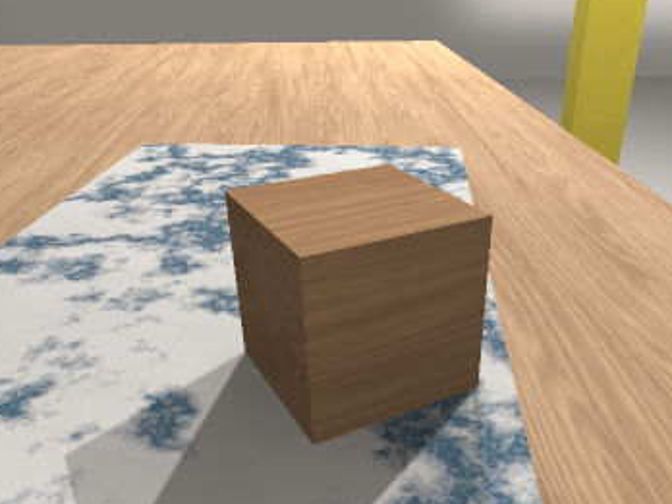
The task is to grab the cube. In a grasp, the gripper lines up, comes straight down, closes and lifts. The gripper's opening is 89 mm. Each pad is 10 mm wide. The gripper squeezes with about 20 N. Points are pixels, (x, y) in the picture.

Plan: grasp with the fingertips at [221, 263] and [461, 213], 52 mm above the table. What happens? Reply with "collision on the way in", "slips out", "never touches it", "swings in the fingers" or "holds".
holds
